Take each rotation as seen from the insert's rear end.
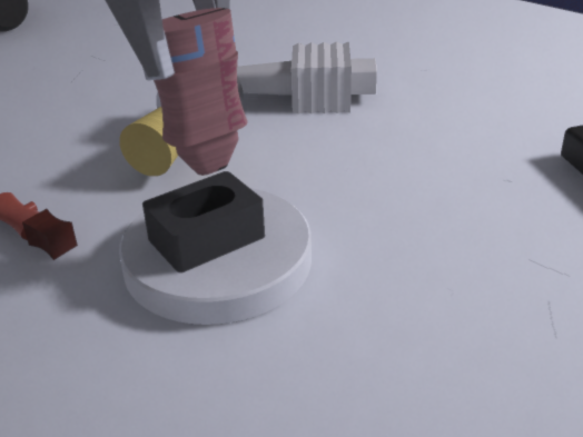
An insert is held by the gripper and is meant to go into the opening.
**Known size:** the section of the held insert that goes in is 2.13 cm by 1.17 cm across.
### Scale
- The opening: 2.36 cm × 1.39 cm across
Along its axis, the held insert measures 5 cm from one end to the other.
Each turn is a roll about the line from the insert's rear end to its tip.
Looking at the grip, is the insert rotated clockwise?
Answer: Yes
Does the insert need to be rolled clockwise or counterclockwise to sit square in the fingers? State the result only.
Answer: Counterclockwise
